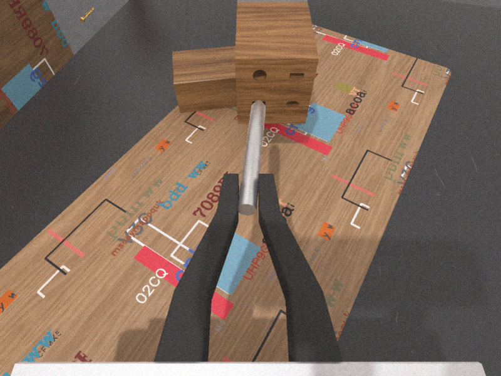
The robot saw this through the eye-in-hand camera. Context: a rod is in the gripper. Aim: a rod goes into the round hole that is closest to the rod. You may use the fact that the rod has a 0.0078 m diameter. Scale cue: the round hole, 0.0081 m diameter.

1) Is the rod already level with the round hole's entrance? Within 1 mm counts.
no

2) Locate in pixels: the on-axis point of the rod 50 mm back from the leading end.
(251, 171)

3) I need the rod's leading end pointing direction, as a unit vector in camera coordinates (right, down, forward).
[0.09, -0.77, 0.64]

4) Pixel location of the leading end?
(259, 102)

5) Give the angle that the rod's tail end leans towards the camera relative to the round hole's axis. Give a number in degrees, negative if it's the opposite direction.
6

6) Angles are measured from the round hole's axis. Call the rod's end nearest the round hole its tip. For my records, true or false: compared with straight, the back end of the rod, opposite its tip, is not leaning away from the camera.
True

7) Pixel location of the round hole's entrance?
(259, 75)

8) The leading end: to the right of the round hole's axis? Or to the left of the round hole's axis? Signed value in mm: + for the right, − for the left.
-1

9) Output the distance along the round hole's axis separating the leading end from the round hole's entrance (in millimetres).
22 mm

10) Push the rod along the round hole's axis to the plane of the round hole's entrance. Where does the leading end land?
(258, 76)

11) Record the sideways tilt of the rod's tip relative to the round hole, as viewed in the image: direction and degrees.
Right, 5°

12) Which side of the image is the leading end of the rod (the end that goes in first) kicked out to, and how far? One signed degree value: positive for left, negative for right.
-5°
